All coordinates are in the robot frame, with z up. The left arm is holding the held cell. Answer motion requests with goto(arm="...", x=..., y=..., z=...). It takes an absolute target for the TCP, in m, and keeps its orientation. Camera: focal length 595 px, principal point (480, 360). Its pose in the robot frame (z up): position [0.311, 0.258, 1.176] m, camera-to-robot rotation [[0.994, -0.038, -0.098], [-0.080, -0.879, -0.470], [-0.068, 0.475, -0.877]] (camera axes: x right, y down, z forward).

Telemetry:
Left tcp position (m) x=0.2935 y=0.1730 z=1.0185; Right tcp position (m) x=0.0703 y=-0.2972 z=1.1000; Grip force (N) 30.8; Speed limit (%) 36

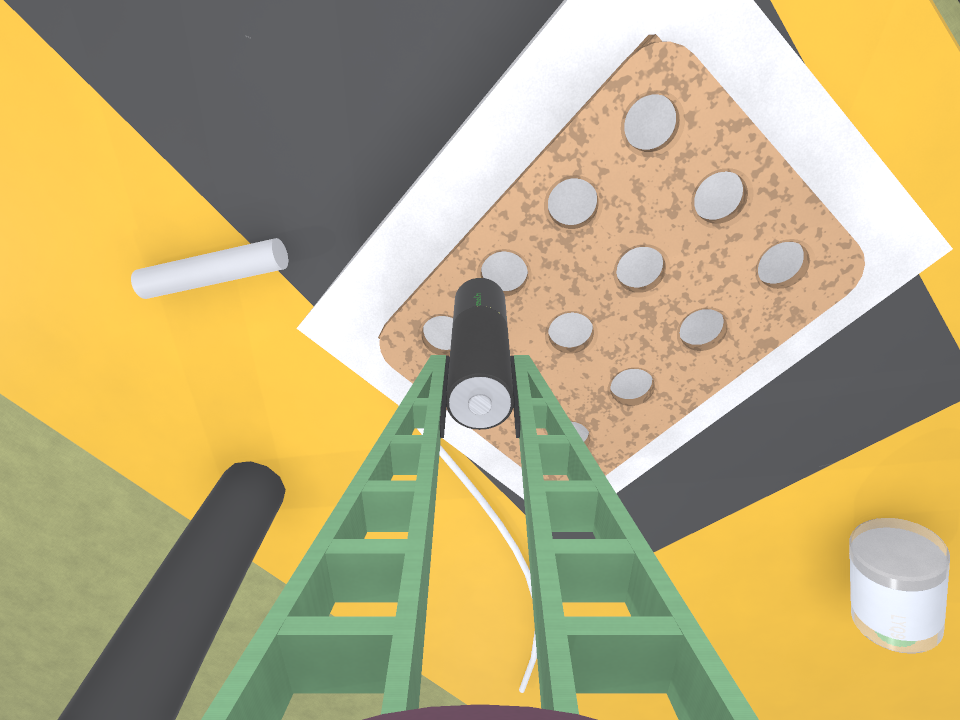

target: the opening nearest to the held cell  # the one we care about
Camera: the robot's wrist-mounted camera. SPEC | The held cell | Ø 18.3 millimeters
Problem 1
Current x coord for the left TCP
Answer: 0.2935

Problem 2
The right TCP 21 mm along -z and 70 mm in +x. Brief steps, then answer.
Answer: Now at x=0.0703 y=-0.2972 z=1.1000
Move by x=0.0700 y=0.0000 z=-0.0210
x: 0.0703 + 0.0700 = 0.1403
y: -0.2972 + 0.0000 = -0.2972
z: 1.1000 - 0.0210 = 1.0790
So: goto(arm="right", x=0.1403, y=-0.2972, z=1.0790)

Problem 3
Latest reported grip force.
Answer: 30.8 N
